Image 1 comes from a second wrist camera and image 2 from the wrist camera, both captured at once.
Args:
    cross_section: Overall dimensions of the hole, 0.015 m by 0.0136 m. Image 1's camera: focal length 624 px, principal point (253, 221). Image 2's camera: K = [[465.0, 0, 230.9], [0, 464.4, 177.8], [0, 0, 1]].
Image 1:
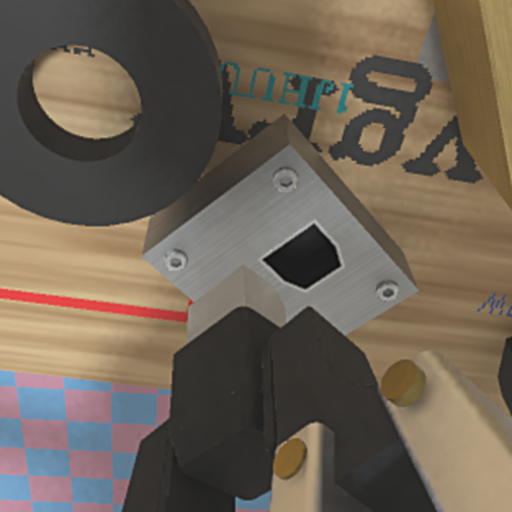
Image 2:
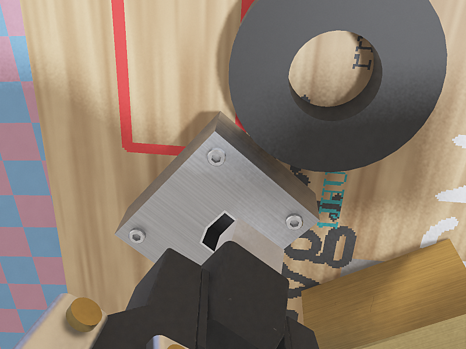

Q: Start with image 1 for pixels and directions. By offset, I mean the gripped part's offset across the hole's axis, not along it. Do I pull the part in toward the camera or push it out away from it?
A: Push it out away from the camera, 10.3 mm.
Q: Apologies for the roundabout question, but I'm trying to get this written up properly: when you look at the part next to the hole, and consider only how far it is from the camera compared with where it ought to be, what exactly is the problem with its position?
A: It's too close to the camera
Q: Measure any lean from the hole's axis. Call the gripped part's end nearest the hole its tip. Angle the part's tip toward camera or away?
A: away
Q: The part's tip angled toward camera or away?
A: toward
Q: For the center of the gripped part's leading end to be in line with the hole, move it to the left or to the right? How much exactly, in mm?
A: right, 14.1 mm
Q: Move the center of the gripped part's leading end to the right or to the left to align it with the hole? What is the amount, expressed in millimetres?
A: right, 14.1 mm
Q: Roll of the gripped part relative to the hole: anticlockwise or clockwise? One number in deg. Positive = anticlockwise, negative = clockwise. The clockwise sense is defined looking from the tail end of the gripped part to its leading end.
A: +5
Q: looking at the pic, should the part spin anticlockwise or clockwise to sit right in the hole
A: clockwise
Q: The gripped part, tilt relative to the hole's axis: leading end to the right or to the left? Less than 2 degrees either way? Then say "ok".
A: ok
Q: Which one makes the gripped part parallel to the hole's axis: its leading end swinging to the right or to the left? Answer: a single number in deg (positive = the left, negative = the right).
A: -1
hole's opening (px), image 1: (305, 260)
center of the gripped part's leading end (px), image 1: (240, 302)
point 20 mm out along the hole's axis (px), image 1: (315, 318)
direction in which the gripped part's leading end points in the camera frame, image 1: [-0.05, -0.62, 0.78]
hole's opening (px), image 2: (228, 239)
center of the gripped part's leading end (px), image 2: (245, 248)
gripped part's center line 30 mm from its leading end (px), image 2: (222, 343)
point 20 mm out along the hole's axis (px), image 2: (222, 281)
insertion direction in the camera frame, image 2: [0.08, -0.48, 0.87]
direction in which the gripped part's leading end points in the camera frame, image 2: [0.18, -0.50, 0.84]
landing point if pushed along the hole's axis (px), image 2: (249, 196)
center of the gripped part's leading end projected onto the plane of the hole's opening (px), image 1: (239, 228)
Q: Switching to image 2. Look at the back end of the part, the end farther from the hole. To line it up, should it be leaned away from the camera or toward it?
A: Toward it
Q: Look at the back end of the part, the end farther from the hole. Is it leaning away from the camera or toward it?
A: Away
